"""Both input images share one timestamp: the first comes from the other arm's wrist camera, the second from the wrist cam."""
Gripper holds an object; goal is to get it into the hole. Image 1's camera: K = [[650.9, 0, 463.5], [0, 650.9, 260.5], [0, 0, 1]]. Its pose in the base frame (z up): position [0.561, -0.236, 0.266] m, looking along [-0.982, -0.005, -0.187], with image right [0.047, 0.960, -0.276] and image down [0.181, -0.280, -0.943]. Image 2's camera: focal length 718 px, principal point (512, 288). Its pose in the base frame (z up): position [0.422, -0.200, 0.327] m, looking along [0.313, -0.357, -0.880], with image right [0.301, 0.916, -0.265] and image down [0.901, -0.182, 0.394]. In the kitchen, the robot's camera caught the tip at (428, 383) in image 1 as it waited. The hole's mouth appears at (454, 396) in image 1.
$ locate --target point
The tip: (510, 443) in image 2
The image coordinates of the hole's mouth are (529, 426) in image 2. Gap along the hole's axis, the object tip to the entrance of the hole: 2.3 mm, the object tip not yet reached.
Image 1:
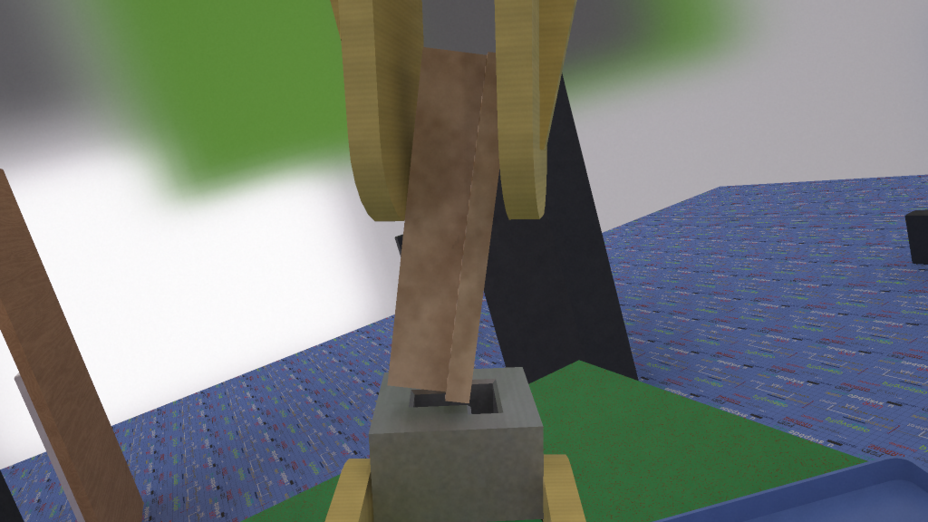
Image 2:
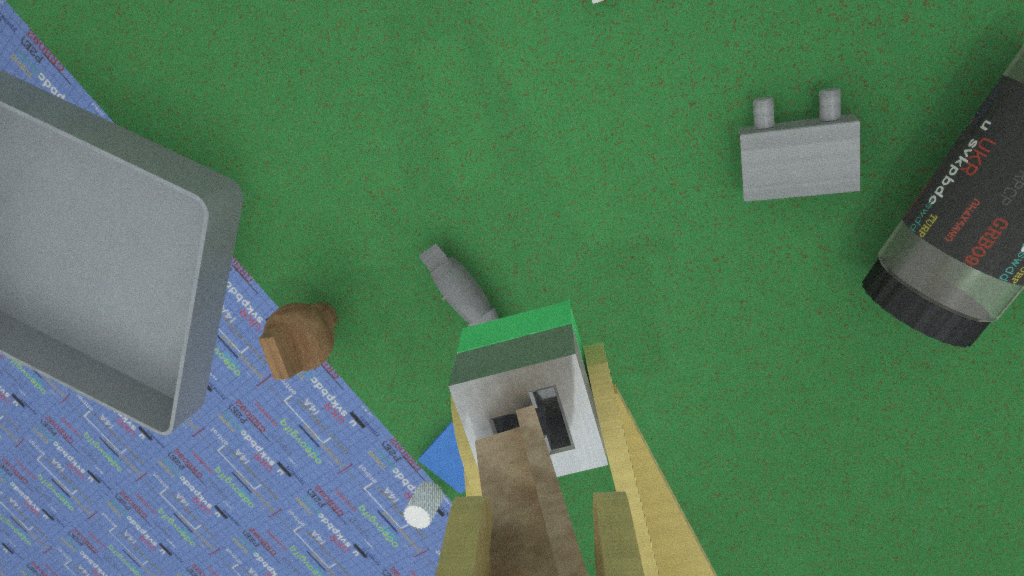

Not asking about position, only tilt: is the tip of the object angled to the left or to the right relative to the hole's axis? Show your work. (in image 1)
Tip at (428, 383)
30 mm back along its center line: (455, 154)
If it were straight, that would be at (418, 152)
The difference has a component of 37.0 px to the right
At about 8.1 px/mm, that's 37.0 / 8.1 = 4.6 mm
Its back end leans asin(4.6 / 30) = 9° that way, so its tip points to the left
So: left
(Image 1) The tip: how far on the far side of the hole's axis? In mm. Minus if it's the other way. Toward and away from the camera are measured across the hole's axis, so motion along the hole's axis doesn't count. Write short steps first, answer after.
Image 1: tip at (428, 383), hole at (454, 396)
Image 2: tip at (510, 443), hole at (529, 426)
Let g be the gap along the axis, d the offset away from image 1's camera, and s the offset to the right in image 1
s ≈ -3.4 mm
In image 1 it looks 1.8 mm out along the axis: 0.93 g + 0.38 d + 0.01 s = 1.8
In image 2 it looks 2.7 mm out along the axis: 0.51 g - 0.82 d - 0.27 s = 2.7
Solving: g = 2.3 mm, d = -0.8 mm
So: -0.8
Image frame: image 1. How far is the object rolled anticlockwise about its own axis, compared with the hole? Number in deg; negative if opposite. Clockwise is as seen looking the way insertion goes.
-1
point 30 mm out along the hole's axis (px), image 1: (446, 170)
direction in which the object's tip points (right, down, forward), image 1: [-0.12, 0.98, 0.18]
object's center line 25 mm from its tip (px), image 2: (533, 543)
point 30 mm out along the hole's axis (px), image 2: (527, 554)
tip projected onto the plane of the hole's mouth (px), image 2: (511, 435)
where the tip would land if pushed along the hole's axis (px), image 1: (429, 399)
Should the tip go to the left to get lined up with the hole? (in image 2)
no
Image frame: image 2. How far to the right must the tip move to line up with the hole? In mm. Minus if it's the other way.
+2.9
